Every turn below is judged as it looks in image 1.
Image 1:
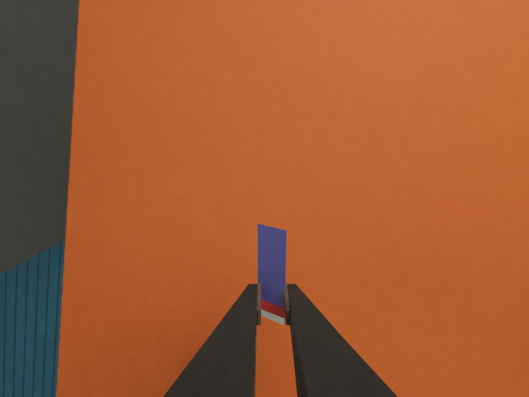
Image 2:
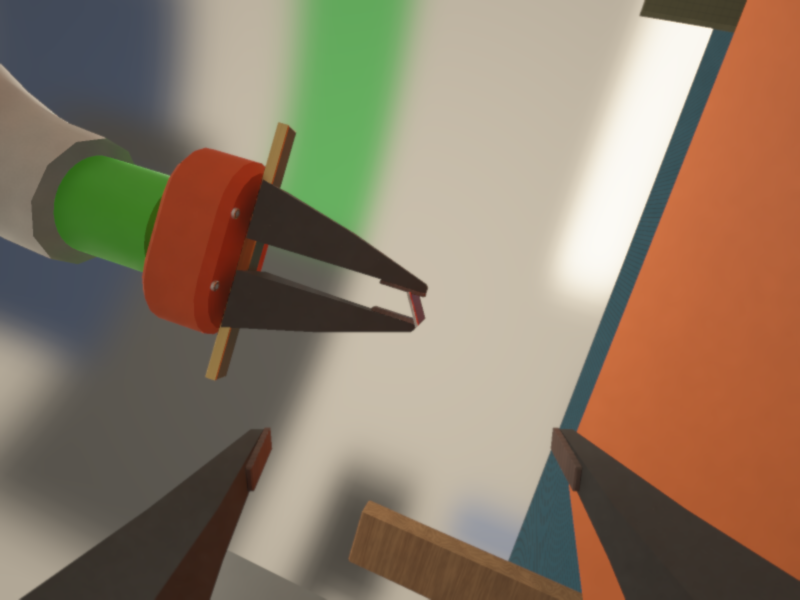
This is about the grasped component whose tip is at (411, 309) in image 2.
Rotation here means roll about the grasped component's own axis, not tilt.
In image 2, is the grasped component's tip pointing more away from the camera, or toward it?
Toward
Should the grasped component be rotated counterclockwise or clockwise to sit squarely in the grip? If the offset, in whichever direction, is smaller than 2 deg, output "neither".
Counterclockwise
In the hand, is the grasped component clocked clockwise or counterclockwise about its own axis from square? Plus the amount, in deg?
Clockwise, 32 deg
